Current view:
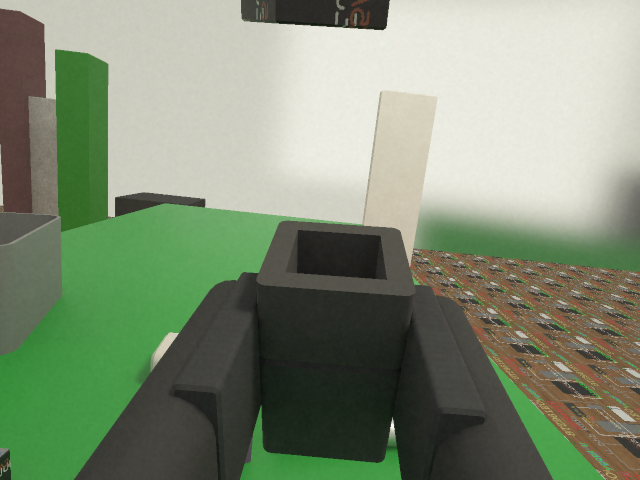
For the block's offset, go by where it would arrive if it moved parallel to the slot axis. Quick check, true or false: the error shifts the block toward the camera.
False

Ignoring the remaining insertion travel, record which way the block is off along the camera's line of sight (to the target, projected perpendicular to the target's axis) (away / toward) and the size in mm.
Away, 2.2 mm

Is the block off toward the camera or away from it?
away

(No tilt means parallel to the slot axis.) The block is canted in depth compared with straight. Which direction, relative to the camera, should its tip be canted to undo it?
Toward the camera

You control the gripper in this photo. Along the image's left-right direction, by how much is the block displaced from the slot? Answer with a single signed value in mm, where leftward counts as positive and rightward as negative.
+6.7 mm

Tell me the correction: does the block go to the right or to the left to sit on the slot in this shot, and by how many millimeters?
To the right, 6.7 millimeters

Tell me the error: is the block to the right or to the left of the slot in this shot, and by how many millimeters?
To the left, 6.7 millimeters
